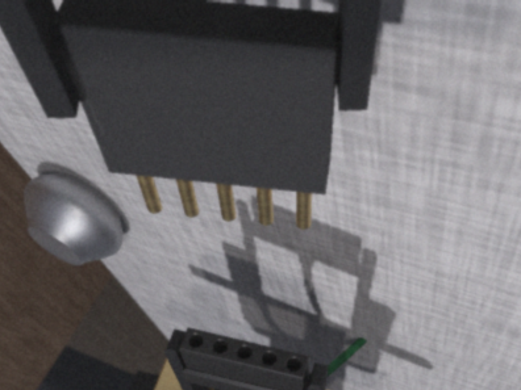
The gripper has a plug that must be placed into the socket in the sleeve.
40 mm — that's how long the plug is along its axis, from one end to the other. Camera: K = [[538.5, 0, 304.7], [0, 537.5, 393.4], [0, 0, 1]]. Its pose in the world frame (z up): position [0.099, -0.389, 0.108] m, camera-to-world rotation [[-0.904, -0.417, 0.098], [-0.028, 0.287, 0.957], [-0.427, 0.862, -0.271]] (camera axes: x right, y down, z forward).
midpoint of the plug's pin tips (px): [229, 215]
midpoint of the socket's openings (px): [244, 352]
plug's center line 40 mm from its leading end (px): [197, 19]
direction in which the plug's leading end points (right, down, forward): [-0.02, 0.41, 0.91]
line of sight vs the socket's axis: 28°
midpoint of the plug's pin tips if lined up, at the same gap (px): [220, 223]
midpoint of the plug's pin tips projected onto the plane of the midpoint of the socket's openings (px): [250, 346]
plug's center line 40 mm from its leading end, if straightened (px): [198, 24]

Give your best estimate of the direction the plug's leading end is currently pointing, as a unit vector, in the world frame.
[-0.07, 0.99, 0.11]

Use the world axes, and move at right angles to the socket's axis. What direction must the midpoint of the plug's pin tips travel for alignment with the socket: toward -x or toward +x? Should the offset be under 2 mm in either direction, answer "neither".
neither

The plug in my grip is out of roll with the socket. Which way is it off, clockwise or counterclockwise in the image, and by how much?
Counterclockwise, by 7°.

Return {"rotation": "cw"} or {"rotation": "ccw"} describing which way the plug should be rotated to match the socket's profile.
{"rotation": "cw"}

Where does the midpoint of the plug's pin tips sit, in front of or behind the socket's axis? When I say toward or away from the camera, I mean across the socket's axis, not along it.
behind

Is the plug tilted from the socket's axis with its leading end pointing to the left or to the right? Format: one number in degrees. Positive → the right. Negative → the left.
0

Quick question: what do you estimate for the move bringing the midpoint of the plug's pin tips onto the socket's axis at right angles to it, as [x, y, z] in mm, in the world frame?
[0.7, -0.2, 2.4]

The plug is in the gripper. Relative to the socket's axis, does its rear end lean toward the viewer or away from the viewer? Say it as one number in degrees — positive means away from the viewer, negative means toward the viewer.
1

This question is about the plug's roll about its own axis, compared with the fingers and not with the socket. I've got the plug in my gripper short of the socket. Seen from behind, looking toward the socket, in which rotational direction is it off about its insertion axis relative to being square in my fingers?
Clockwise

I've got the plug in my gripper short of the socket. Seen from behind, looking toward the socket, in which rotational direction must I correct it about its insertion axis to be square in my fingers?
Counter-clockwise

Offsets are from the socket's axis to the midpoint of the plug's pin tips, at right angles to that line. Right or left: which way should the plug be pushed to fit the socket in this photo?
It should be pushed to the left.

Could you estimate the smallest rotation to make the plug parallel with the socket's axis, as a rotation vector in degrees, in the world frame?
[-1, 0, -1]
